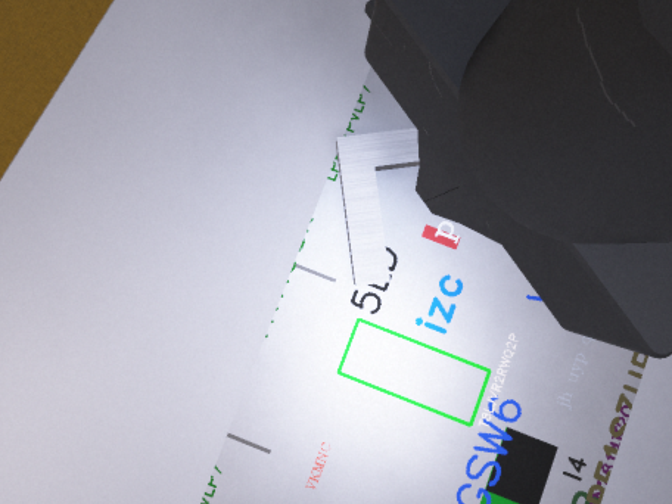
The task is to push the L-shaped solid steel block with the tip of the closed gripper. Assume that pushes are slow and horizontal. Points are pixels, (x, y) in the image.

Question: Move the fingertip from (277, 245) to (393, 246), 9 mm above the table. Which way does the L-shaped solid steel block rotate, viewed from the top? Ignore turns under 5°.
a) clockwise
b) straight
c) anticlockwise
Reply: c
